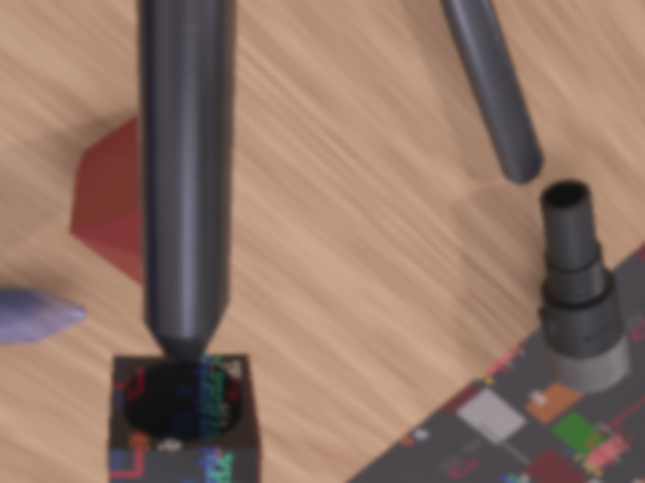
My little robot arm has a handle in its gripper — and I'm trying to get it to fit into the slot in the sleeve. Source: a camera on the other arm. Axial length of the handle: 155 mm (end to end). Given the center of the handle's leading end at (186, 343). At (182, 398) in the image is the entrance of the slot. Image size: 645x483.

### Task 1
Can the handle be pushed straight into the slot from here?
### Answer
Not yet. Roll the handle 17 degrees counterclockwise, as seen from its tail end. Then slide it straight in.
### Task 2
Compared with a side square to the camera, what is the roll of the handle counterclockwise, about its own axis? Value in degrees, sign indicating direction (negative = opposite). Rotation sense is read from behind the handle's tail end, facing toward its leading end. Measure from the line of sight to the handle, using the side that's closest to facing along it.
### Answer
-16
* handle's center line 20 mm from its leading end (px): (187, 163)
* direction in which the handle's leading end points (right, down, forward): [-0.01, 0.84, 0.54]
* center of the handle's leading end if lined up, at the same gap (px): (182, 348)
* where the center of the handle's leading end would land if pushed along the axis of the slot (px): (186, 393)
